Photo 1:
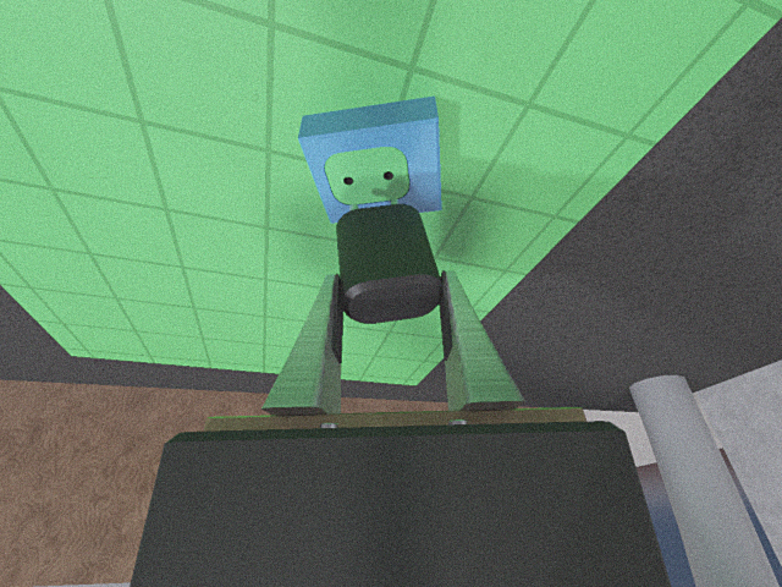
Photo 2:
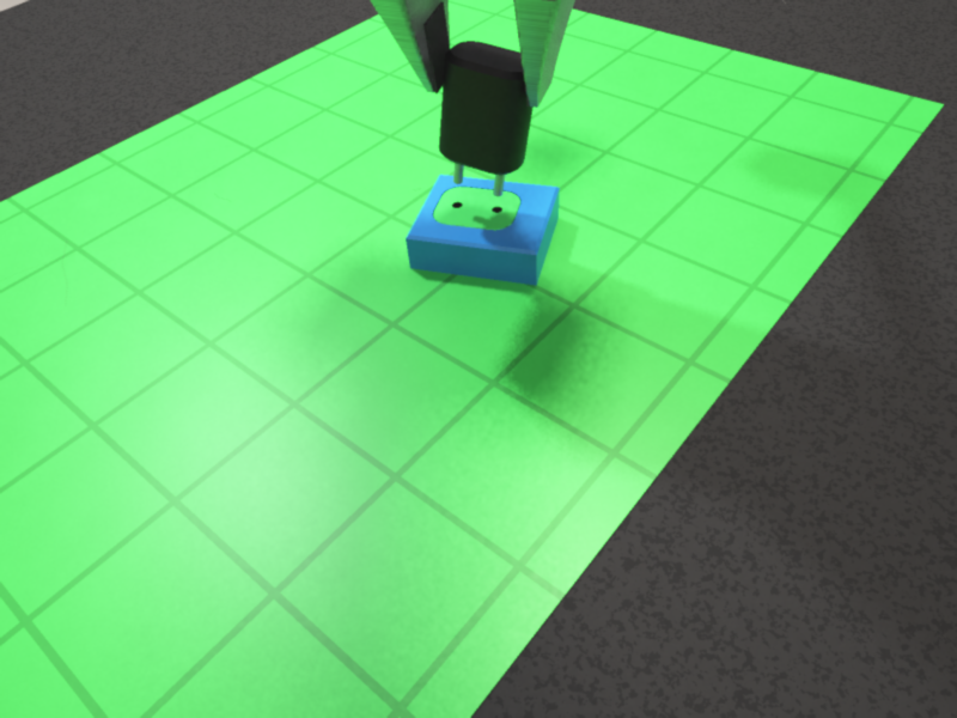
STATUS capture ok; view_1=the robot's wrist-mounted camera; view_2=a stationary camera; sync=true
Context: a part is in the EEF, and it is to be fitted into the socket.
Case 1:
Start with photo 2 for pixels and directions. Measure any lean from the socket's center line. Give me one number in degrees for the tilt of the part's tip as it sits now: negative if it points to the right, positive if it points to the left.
+9°
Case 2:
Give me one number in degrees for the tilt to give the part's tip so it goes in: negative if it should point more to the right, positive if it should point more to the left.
-9°
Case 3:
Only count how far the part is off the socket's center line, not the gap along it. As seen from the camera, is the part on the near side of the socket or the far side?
near
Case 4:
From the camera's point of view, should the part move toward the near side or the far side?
Toward the far side.
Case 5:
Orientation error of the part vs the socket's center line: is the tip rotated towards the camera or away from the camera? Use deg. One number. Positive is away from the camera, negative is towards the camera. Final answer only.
-2
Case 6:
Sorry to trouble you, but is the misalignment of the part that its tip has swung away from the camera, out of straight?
No
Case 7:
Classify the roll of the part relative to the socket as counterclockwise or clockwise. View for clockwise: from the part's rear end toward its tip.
Clockwise
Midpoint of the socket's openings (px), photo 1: (368, 178)
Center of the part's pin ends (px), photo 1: (374, 204)
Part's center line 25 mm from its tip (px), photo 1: (381, 241)
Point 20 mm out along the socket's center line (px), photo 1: (367, 208)
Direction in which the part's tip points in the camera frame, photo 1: [-0.15, -0.76, 0.63]
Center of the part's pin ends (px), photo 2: (477, 188)
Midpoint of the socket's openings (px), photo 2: (477, 207)
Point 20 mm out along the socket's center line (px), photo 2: (474, 169)
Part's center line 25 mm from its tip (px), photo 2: (483, 136)
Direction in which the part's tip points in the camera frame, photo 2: [-0.10, 0.71, 0.70]
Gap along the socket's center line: 13.3 mm
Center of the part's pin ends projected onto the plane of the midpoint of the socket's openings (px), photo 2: (479, 213)
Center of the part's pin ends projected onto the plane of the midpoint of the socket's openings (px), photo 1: (374, 185)
